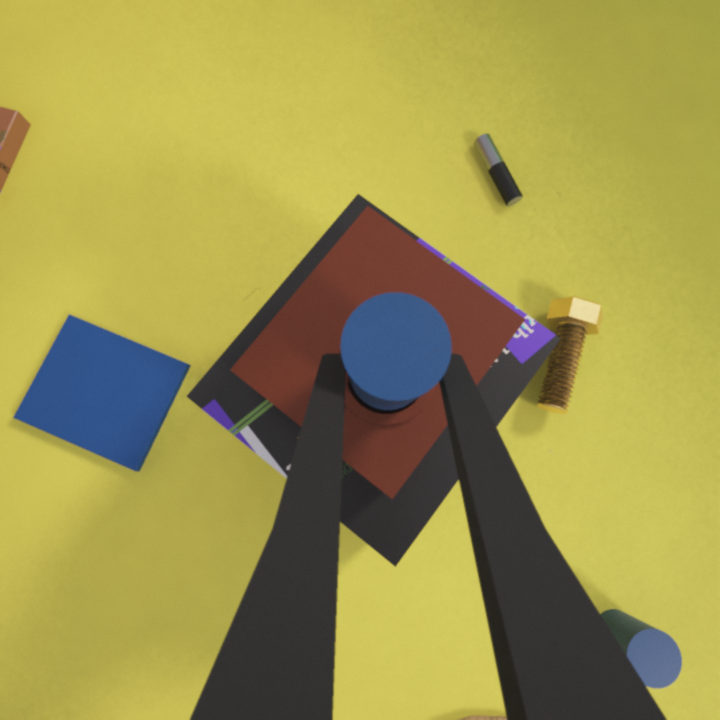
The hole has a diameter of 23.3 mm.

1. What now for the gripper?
It's lined up and straight, so slide it straight in.
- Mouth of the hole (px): [386, 374]
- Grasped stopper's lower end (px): [387, 372]
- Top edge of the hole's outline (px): [385, 335]
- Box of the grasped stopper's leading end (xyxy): [349, 335, 425, 409]
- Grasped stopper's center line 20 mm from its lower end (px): [391, 358]
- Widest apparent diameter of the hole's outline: 79 px
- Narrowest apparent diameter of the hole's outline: 78 px
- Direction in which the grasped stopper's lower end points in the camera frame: [0.00, 0.19, 0.98]
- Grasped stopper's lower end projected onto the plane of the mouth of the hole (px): [386, 374]
